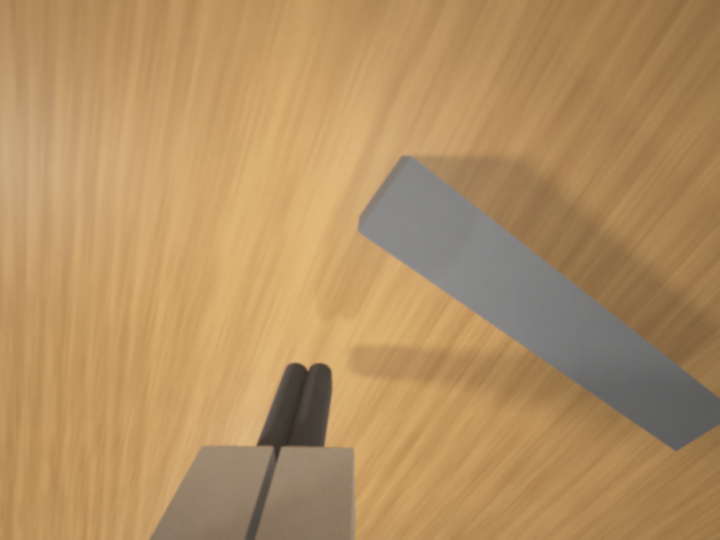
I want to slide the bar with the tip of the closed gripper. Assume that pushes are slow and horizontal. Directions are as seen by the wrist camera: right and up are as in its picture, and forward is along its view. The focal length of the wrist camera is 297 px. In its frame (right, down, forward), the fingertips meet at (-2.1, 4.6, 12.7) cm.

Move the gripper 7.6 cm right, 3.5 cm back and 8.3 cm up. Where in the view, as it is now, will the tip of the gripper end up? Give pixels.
(536, 149)

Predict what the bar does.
It slides, and turns clockwise by about 35° (seen from above).

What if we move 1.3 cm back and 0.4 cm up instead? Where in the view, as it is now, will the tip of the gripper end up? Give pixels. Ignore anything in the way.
(304, 379)
